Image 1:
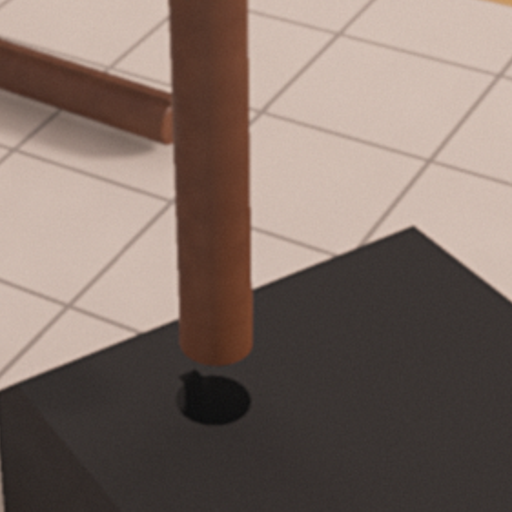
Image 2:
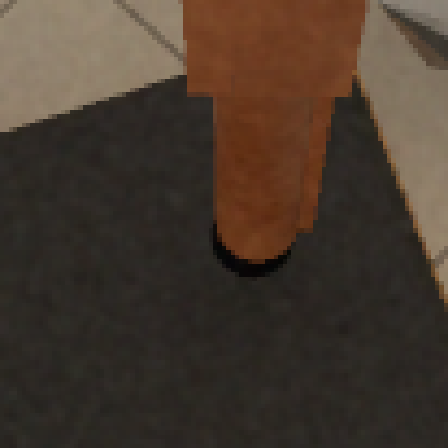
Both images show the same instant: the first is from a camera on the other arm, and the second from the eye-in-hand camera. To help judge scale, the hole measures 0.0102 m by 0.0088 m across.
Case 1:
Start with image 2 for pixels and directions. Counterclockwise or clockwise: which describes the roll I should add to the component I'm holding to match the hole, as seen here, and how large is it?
Counterclockwise, 19.0°.
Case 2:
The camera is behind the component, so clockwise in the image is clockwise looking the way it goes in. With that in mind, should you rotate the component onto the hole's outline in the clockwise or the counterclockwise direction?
Rotate it in the counterclockwise direction.
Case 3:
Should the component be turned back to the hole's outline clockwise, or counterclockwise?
counterclockwise
